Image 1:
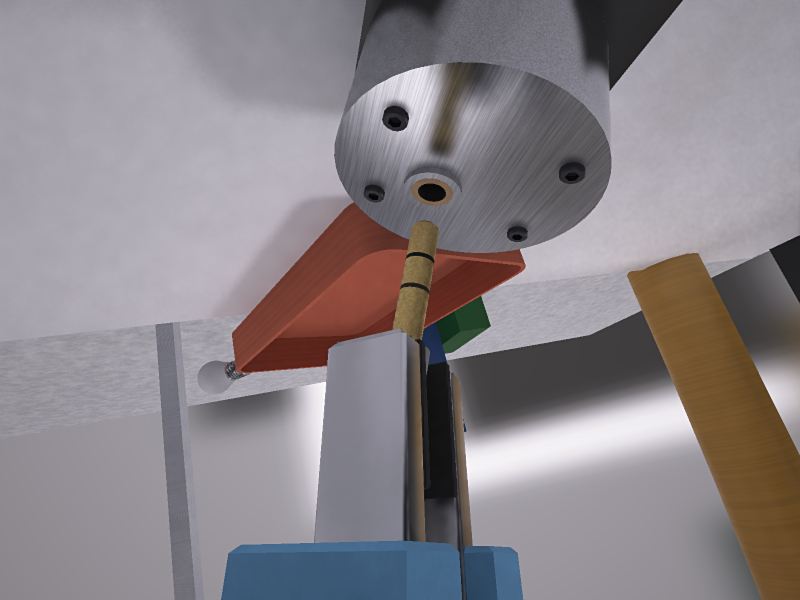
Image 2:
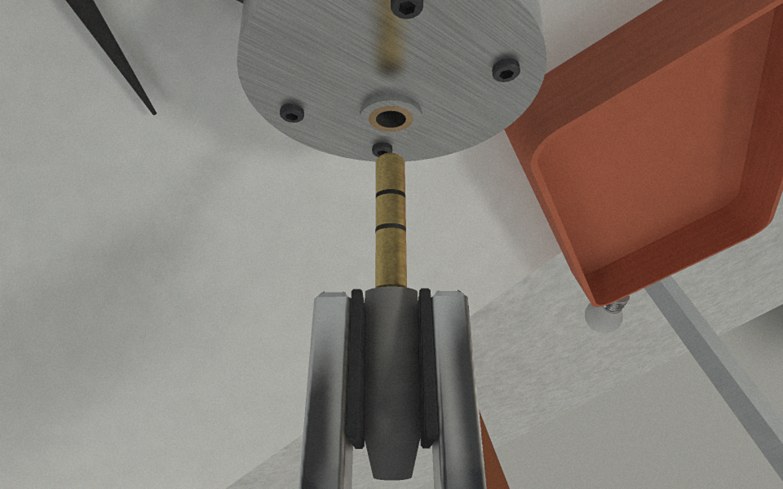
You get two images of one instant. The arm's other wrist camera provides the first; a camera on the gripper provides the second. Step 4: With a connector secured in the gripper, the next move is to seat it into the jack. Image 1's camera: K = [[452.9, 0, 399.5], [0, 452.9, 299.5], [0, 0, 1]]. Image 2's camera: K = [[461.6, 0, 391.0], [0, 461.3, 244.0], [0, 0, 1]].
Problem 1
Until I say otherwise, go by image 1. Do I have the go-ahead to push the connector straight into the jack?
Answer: Yes. It's lined up and straight, so push it straight in.
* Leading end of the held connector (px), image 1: (426, 226)
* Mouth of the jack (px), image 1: (431, 192)
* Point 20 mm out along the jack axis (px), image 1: (419, 264)
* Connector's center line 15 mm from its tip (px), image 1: (416, 283)
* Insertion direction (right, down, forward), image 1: [0.17, -0.90, 0.41]
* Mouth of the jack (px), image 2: (390, 119)
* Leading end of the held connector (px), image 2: (390, 157)
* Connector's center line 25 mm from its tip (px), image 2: (391, 268)
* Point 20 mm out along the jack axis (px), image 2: (391, 200)
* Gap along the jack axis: 9.8 mm
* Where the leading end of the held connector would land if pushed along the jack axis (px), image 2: (390, 119)
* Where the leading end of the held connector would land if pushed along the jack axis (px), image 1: (432, 192)

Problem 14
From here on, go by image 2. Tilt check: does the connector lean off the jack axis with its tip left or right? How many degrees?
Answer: 0°
